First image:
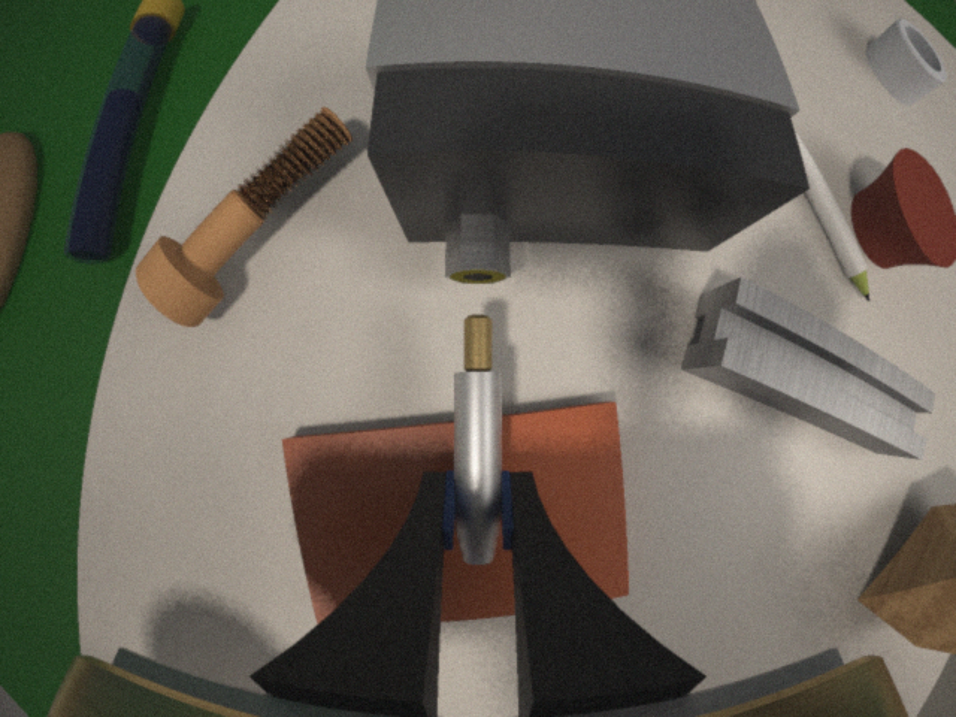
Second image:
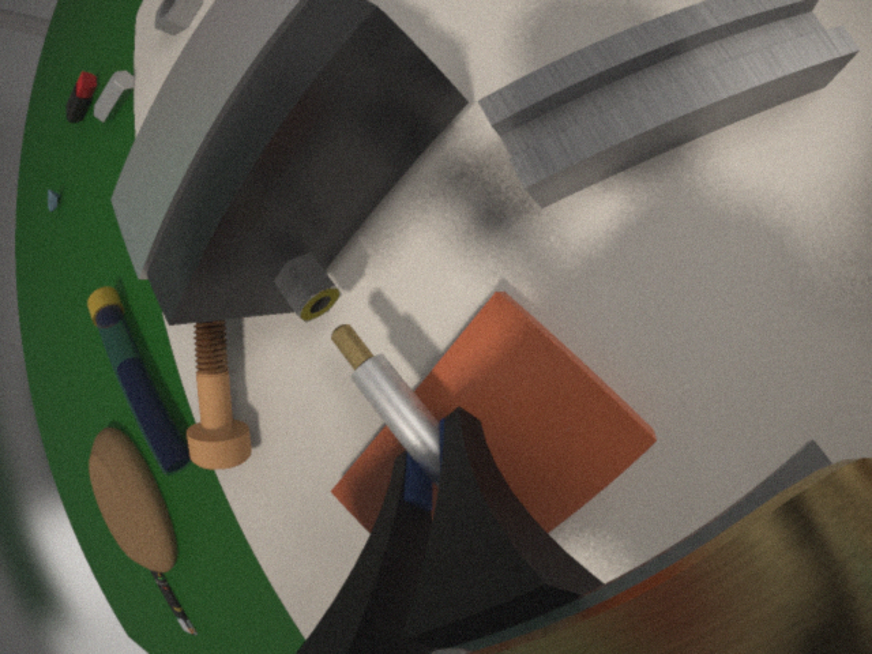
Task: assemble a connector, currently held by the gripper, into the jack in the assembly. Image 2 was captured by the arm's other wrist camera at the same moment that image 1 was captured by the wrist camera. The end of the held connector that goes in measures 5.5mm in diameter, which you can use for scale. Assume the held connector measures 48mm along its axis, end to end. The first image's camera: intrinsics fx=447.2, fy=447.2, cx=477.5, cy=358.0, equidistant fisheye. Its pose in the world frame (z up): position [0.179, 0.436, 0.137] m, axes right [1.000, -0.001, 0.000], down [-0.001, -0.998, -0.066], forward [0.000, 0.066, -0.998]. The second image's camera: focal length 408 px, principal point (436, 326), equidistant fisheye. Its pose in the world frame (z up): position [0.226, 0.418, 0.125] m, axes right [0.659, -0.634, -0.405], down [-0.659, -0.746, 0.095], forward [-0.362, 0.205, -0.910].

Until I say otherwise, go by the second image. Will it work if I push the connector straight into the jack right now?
Yes. It's lined up and straight, so guide it straight in.
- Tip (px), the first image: (477, 316)
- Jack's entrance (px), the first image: (477, 277)
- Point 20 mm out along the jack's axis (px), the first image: (477, 379)
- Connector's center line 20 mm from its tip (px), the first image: (477, 419)
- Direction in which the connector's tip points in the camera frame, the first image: [0.00, -1.00, 0.07]
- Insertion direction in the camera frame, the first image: [0.00, -1.00, 0.07]
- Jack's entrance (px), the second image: (320, 304)
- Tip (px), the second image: (338, 329)
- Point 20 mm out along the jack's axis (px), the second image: (370, 371)
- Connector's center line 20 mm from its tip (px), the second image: (392, 398)
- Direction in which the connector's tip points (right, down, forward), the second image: [-0.63, -0.75, 0.21]
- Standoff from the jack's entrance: 8 mm
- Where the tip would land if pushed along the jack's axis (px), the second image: (320, 304)
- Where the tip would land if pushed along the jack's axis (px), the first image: (477, 277)
